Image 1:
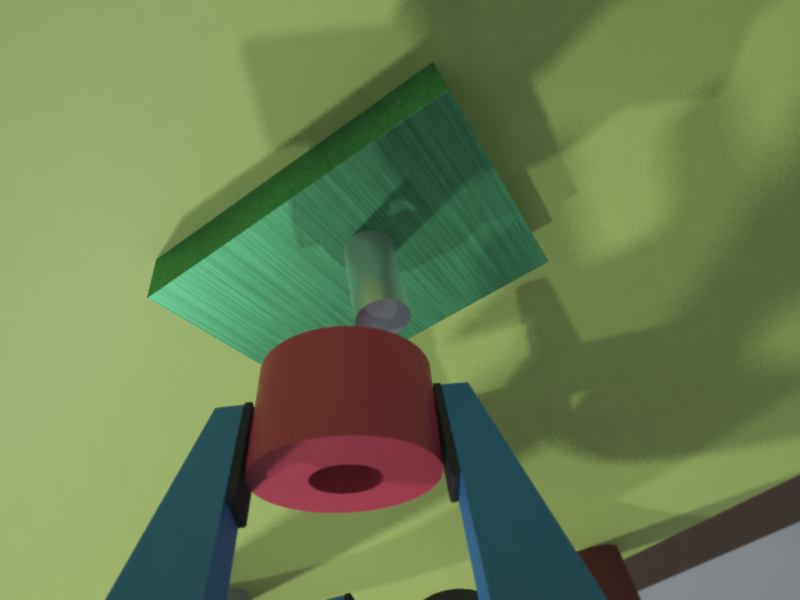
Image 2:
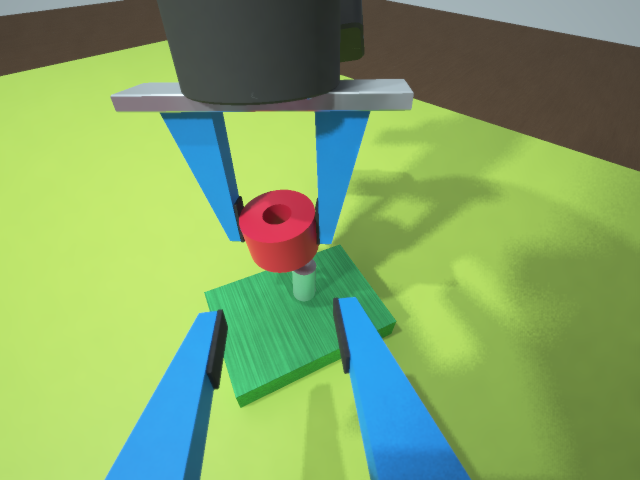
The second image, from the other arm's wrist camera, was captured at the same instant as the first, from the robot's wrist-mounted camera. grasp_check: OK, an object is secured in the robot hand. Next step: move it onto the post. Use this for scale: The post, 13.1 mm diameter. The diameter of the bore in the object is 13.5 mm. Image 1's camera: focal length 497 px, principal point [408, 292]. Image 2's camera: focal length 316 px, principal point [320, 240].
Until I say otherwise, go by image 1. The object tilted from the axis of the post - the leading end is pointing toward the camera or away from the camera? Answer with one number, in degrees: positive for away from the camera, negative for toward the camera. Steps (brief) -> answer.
If it were straight, the object would be seen about 55° from end-on
It's seen about 58° from end-on
Its rear end leans 58 - 55 = 3° away from the camera, so its leading end points toward the camera
So: -3
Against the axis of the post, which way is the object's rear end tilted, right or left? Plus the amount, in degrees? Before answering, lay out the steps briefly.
Leading end at [347, 376]
20 mm back along its center line: [346, 471]
If it were straight, that would be at [359, 467]
The difference has a component of 13.3 px left
At about 5.61 px/mm, that's 13.3 / 5.61 = 2.4 mm
Its rear end leans asin(2.4 / 20) = 7° that way, so its leading end points right
So: Left, 7°
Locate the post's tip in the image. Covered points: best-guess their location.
[383, 319]
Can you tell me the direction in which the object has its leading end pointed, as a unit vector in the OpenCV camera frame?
[-0.08, -0.74, 0.66]
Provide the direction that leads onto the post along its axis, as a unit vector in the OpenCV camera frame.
[-0.19, -0.70, 0.68]
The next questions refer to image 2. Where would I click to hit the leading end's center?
[284, 245]
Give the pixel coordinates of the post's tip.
[304, 265]
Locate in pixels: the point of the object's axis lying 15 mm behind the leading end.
[279, 224]
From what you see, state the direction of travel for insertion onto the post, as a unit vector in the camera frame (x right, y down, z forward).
[-0.04, 0.69, 0.72]
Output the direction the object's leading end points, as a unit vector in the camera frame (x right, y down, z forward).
[0.09, 0.67, 0.74]
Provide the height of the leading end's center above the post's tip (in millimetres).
14.5 mm
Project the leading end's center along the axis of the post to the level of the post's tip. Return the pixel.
[286, 263]
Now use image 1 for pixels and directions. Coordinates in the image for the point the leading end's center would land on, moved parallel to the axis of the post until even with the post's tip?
[340, 324]
